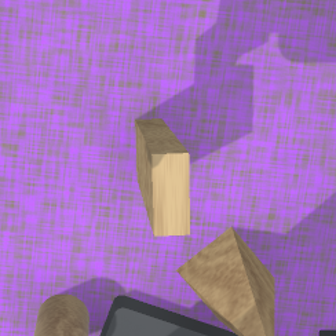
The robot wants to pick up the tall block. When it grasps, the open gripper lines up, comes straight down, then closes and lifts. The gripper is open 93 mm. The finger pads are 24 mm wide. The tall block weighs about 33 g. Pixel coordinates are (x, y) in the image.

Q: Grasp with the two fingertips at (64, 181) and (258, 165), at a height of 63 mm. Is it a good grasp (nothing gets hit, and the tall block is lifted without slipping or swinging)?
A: Yes.
